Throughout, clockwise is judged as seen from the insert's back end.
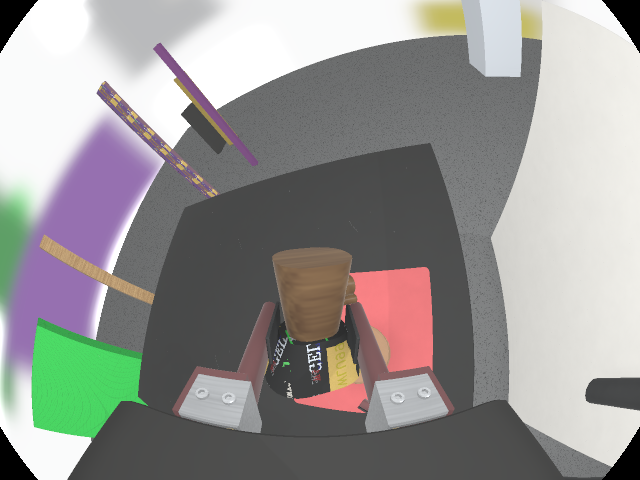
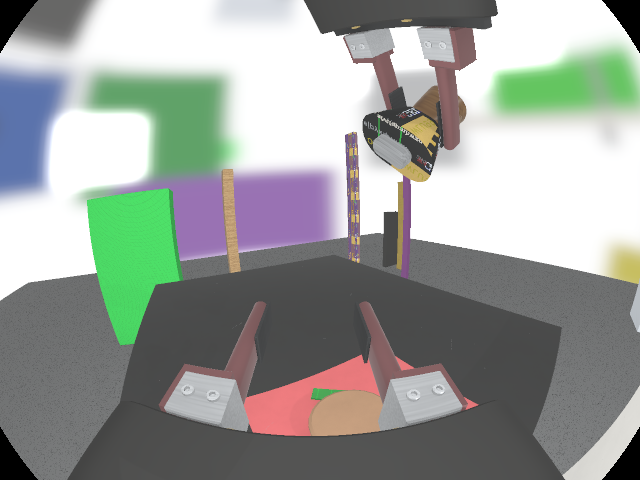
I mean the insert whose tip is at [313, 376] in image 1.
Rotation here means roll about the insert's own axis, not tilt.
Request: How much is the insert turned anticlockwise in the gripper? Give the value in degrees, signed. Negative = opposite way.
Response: 19
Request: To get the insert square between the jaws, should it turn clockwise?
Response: yes
